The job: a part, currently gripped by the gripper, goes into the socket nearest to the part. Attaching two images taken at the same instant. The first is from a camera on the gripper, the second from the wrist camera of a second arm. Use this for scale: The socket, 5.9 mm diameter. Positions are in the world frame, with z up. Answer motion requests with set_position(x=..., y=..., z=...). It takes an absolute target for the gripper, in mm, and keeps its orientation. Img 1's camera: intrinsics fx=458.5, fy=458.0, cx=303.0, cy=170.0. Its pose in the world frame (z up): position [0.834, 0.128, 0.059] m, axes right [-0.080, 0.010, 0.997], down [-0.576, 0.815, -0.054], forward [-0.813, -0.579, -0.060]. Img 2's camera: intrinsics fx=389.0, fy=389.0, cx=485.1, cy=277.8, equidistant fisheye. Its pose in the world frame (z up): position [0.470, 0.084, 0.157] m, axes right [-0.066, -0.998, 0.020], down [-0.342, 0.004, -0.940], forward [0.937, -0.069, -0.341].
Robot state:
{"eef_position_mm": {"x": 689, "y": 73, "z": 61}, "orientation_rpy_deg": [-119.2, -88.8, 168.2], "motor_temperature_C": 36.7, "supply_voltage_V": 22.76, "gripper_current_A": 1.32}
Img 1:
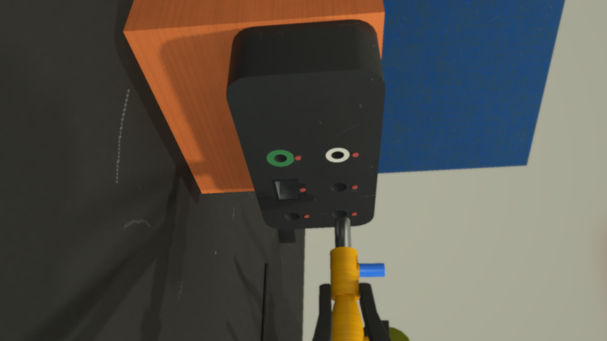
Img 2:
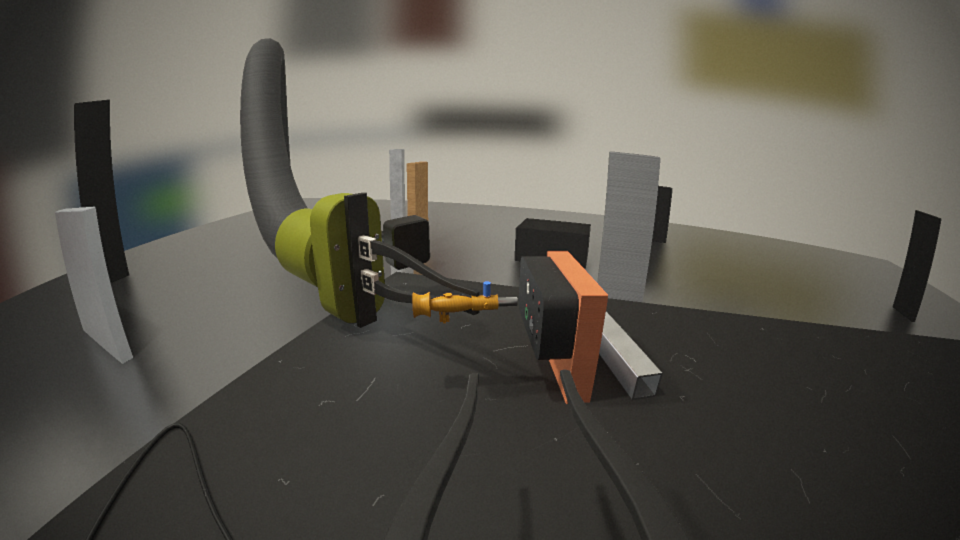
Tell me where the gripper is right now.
{"x": 689, "y": 73, "z": 61}
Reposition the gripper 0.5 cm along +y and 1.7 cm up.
set_position(x=689, y=78, z=78)
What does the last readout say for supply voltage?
22.76 V
